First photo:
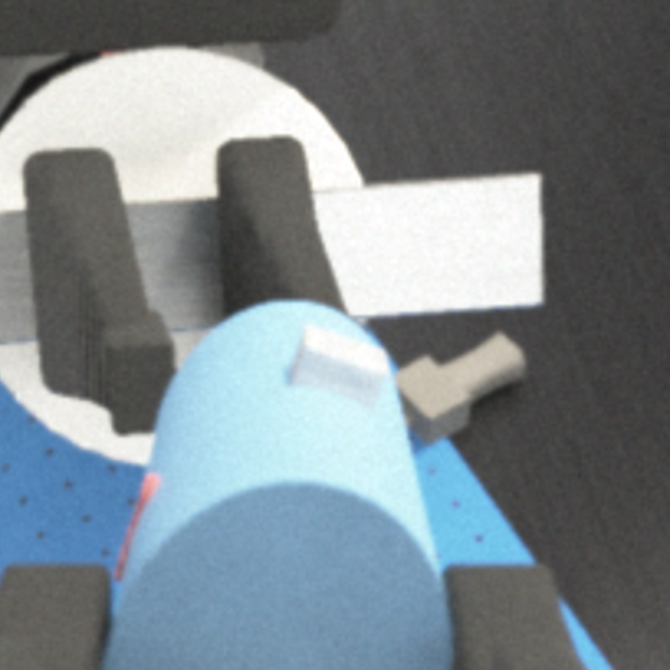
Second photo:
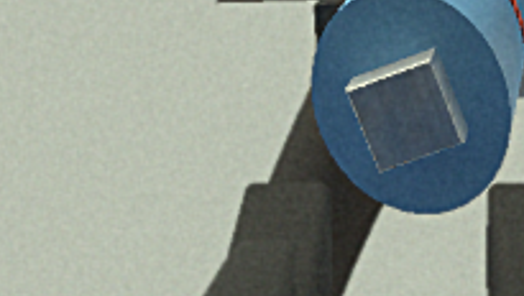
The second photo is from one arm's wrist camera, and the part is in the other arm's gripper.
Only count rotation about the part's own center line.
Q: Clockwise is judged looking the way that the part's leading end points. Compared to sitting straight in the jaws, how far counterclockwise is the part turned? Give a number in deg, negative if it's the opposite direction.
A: -19
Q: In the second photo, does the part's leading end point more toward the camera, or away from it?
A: toward
